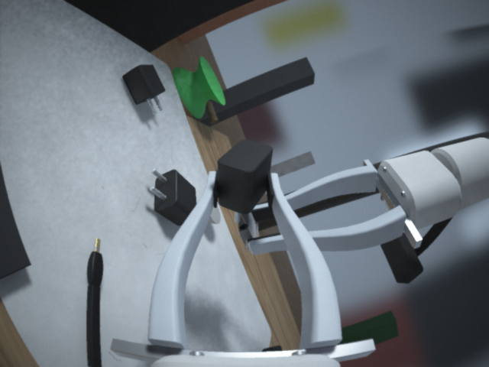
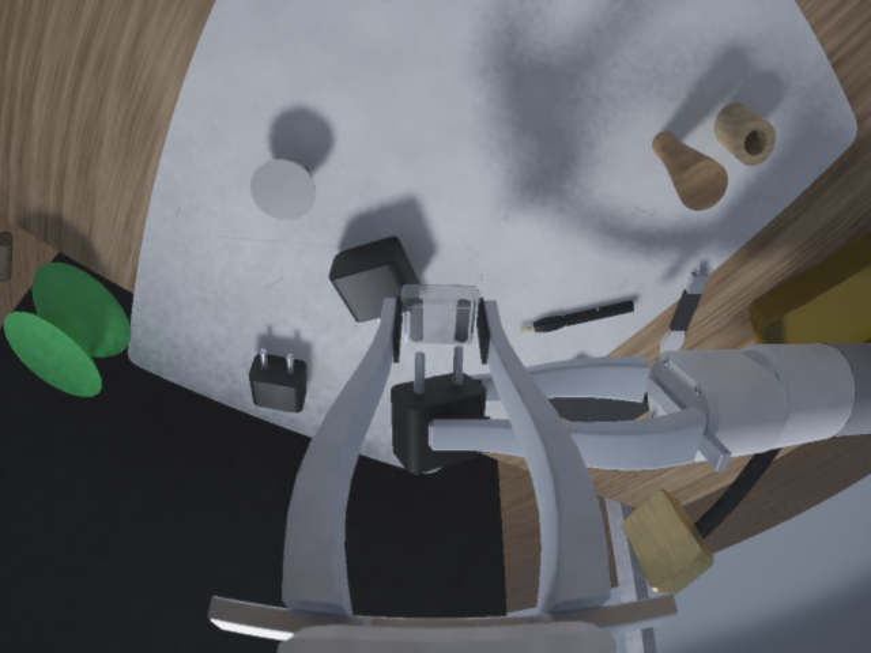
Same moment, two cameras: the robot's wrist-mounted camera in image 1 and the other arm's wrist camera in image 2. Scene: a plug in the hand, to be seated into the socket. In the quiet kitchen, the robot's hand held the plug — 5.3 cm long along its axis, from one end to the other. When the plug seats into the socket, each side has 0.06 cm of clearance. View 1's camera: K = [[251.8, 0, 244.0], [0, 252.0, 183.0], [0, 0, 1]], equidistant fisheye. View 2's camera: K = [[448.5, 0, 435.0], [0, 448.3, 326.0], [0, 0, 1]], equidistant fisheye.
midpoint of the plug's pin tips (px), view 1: [243, 213]
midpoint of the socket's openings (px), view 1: [243, 218]
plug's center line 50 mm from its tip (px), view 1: [246, 157]
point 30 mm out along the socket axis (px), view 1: [229, 189]
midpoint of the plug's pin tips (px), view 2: [439, 349]
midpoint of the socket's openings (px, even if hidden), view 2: [438, 337]
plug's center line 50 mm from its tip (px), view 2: [437, 446]
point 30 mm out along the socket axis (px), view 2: [436, 384]
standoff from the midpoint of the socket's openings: 5.4 mm
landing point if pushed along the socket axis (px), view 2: [440, 340]
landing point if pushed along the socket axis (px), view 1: [245, 218]
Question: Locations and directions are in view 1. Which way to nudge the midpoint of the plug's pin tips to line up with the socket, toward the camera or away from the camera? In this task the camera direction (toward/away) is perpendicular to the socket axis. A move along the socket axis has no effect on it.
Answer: away
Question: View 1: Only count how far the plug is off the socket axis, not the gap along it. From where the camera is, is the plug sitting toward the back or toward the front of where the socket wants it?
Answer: front
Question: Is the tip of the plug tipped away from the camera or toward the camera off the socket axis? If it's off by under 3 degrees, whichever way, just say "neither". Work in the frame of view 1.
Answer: away
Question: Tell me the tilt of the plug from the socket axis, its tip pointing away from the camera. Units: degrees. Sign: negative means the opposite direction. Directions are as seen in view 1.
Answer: 7
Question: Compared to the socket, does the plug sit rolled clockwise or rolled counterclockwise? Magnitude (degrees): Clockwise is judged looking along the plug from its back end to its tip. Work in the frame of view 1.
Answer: clockwise, 27 degrees
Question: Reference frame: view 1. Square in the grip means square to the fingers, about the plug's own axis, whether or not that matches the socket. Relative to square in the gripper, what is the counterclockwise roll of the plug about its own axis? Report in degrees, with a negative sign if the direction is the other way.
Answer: -27
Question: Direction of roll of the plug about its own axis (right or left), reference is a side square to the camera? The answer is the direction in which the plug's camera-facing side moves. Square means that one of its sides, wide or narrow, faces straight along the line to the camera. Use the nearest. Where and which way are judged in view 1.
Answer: left
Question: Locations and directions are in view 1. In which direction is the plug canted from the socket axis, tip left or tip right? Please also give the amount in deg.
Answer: left, 21 degrees
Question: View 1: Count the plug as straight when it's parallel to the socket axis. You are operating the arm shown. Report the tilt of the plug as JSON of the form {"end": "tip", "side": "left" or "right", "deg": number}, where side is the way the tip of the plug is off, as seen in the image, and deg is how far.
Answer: {"end": "tip", "side": "left", "deg": 21}
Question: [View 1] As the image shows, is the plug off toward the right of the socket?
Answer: Yes
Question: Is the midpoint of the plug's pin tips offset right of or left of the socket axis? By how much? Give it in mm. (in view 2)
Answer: right, 0.7 mm
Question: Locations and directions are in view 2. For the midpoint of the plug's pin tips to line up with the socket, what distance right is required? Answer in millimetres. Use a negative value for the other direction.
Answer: -0.7
